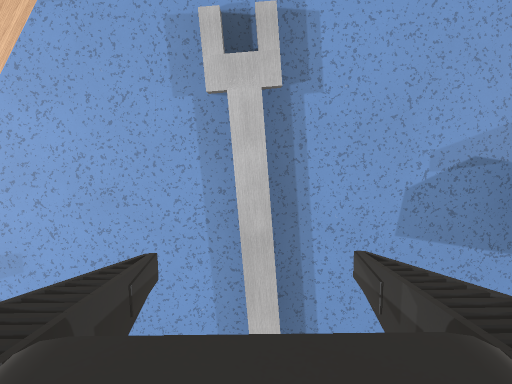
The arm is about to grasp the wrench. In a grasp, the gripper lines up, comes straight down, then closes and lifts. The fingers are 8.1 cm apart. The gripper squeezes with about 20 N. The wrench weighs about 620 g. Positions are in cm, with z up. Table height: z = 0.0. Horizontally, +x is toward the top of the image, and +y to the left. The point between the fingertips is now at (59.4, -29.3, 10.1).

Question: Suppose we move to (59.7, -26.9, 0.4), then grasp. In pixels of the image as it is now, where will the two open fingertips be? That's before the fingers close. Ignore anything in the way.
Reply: (159, 210) and (279, 209)

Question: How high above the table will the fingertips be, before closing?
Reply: 0.4 cm

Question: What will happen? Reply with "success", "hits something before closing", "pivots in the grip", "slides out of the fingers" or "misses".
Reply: success

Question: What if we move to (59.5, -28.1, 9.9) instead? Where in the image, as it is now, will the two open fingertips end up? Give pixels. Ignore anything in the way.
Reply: (132, 261) and (324, 259)

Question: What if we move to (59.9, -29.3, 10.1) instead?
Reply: (157, 253) and (353, 251)

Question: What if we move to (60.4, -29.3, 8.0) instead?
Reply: (168, 229) and (342, 227)

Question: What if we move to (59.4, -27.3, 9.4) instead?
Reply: (116, 260) and (302, 257)

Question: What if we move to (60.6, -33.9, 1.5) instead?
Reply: (264, 200) and (390, 199)

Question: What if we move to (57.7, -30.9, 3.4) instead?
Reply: (215, 252) and (349, 251)
